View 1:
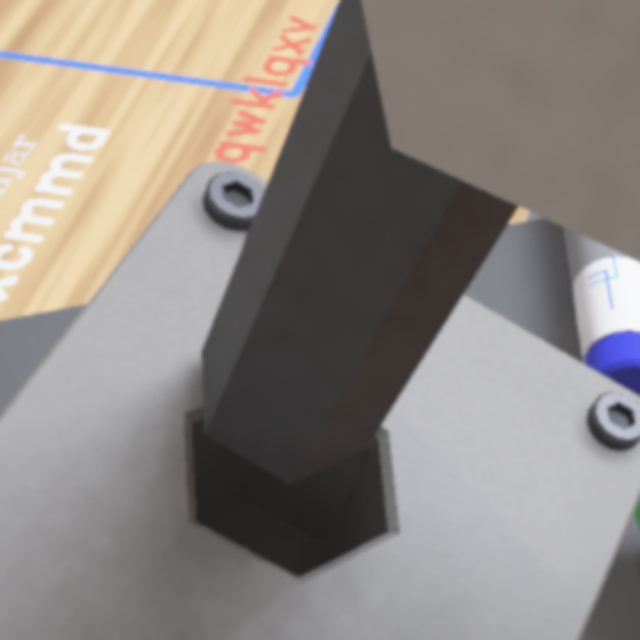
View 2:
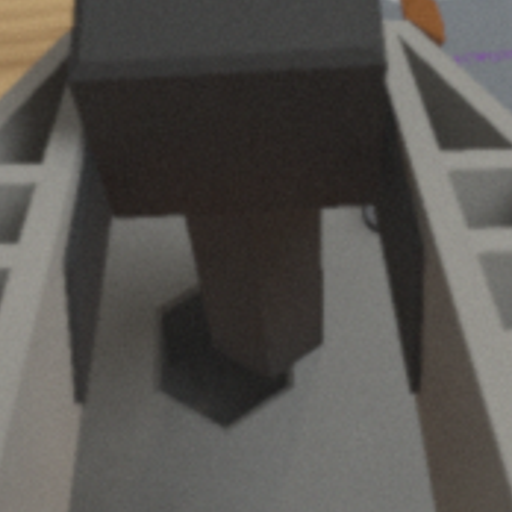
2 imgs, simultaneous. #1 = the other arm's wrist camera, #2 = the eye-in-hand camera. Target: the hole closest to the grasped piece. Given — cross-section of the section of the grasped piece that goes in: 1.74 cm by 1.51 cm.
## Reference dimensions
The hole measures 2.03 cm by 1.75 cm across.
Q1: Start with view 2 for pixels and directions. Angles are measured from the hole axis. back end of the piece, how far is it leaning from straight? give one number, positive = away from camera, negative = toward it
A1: -2°
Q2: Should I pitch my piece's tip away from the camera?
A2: No.
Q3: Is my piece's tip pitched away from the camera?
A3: Yes.
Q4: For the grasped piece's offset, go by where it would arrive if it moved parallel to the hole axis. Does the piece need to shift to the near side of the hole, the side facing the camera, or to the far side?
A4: near
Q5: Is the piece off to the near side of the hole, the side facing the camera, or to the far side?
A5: far
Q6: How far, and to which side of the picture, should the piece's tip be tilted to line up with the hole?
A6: 3° to the left
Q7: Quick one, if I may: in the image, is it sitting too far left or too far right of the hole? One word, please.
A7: right
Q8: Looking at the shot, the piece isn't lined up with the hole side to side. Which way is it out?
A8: Right
